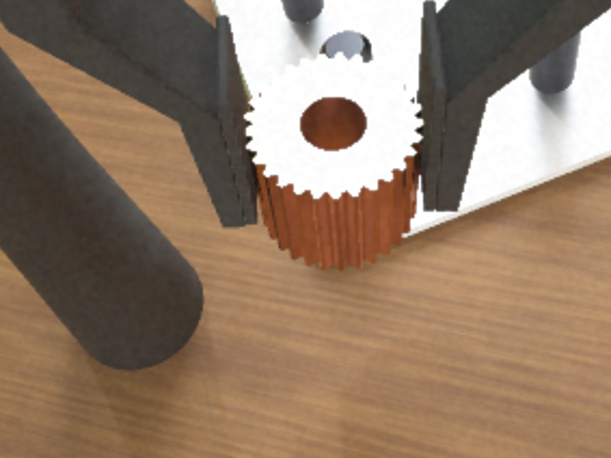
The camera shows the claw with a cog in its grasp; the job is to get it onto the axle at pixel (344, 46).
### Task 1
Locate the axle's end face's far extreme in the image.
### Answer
x=340, y=31
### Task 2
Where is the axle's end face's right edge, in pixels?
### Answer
x=363, y=41
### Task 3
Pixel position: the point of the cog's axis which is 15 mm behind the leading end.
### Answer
x=335, y=147
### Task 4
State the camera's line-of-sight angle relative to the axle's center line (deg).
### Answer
44 deg
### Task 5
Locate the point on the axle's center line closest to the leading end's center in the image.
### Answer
x=341, y=31
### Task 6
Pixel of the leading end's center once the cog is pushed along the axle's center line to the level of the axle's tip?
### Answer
x=342, y=215
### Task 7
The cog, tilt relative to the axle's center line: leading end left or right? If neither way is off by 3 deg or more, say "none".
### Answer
left
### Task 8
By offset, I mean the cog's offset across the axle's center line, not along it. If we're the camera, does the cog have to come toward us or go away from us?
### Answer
away from us
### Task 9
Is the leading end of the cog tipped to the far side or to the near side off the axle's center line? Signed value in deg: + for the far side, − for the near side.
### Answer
-2
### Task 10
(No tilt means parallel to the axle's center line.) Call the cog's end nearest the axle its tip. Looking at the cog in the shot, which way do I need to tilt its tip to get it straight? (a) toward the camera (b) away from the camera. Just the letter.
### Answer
b
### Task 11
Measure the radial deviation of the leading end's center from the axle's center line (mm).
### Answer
40 mm
